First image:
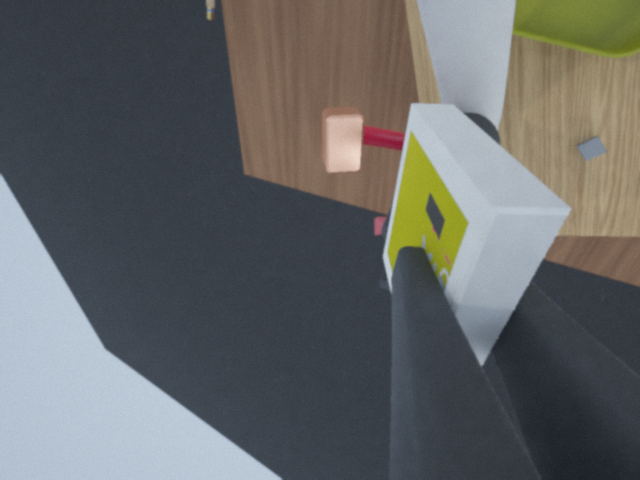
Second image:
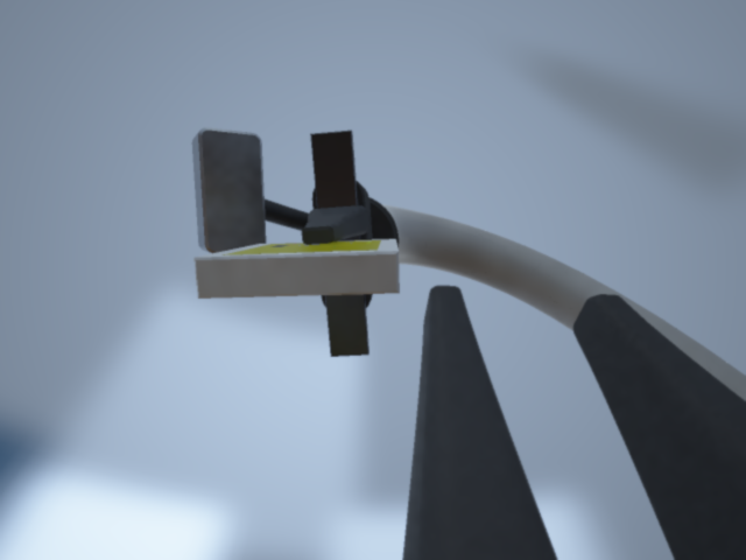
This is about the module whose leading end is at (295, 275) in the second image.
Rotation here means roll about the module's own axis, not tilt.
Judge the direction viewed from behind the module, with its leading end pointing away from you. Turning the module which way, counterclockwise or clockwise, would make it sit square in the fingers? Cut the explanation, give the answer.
clockwise

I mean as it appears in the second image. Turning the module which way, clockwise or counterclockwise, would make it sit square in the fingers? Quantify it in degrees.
counterclockwise, 2°
